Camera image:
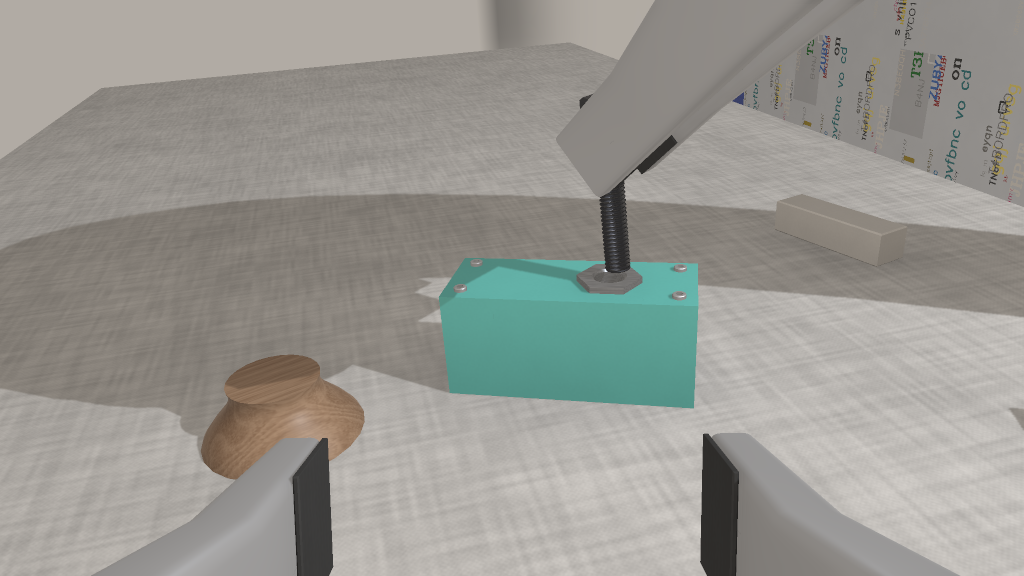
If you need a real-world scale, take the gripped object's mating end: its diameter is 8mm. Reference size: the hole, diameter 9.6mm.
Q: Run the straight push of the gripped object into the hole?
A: Not yet. Swing the gripped object's upper end 4 degrees right, pivoting on its leading end. Shift the gripped object 2.7 mm left and 2.0 mm away from the camera. Then guide it straight in.

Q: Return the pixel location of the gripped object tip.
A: (618, 268)

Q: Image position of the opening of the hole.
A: (609, 275)

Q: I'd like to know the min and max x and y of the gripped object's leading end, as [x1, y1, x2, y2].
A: [605, 263, 630, 273]

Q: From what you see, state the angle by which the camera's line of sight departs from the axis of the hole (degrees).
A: 66

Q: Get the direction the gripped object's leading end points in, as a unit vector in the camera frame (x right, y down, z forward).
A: [0.13, 0.91, 0.40]

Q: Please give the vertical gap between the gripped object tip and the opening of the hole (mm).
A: 3.3

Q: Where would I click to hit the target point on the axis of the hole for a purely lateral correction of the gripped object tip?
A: (609, 266)

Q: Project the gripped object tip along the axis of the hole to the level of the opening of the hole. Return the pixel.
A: (618, 278)
